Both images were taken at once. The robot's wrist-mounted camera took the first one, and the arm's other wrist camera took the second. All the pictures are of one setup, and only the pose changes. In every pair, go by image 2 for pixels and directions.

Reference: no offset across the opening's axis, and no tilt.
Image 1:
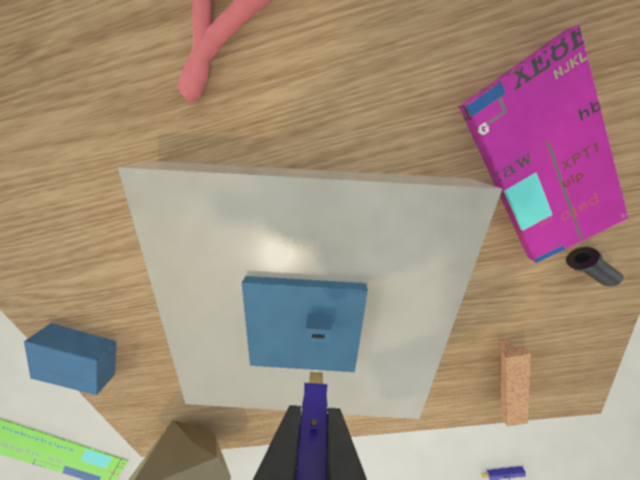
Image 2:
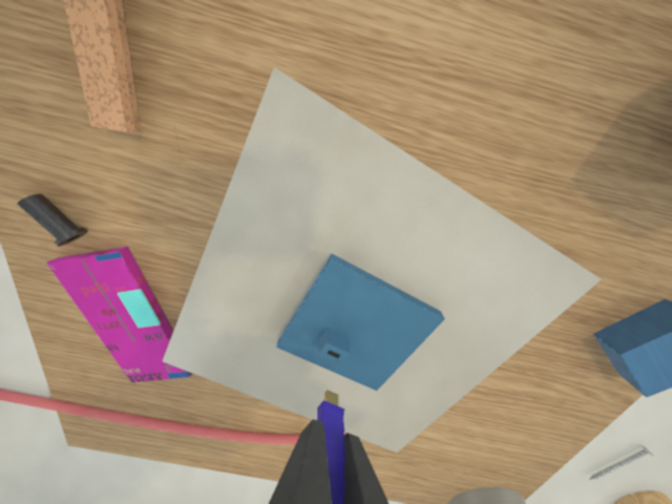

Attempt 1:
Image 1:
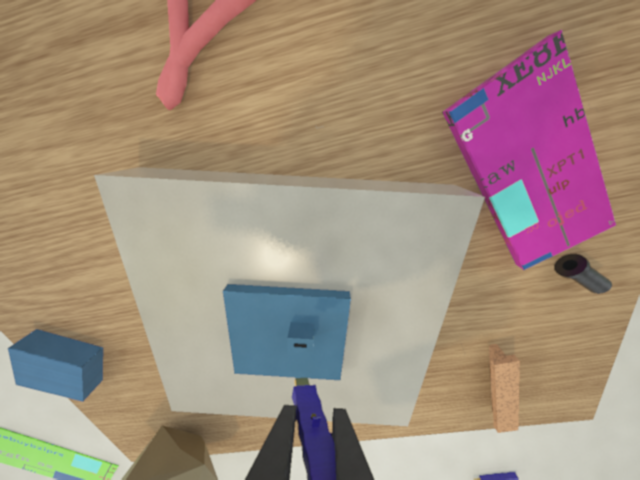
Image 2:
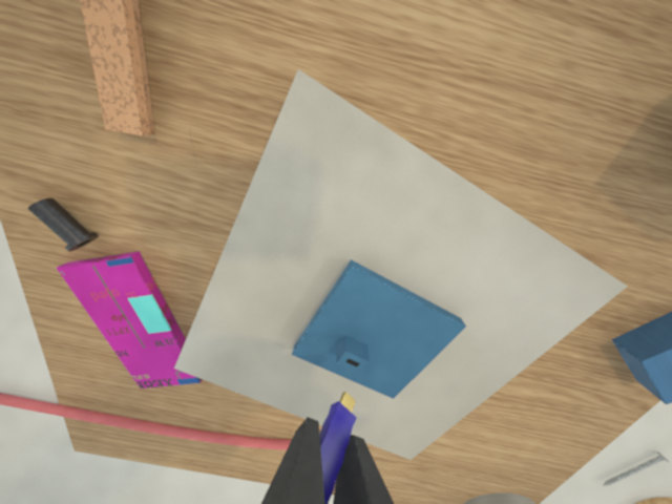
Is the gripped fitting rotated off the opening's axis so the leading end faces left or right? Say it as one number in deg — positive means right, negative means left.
21

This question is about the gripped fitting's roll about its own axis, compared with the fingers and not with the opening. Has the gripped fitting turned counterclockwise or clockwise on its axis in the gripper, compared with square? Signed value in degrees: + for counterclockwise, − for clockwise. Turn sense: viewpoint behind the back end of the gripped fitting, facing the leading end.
-7

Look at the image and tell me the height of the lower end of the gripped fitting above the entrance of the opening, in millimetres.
15.8 mm

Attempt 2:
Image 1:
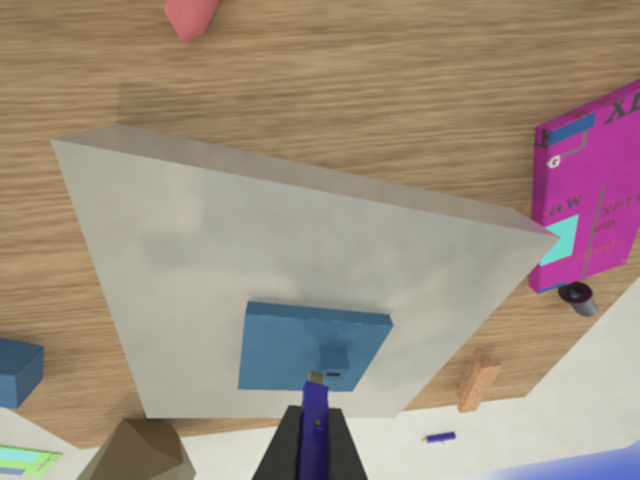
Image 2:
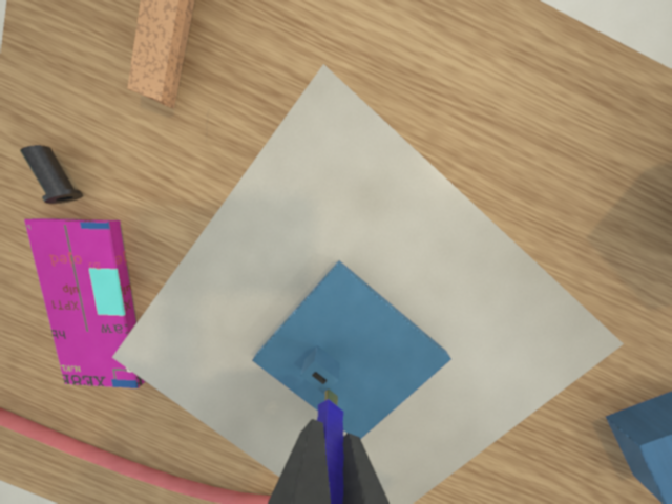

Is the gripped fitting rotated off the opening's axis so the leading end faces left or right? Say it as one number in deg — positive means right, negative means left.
-3

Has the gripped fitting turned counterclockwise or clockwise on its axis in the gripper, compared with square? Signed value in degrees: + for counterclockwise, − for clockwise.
-19

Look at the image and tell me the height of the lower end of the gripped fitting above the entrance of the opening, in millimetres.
0.6 mm
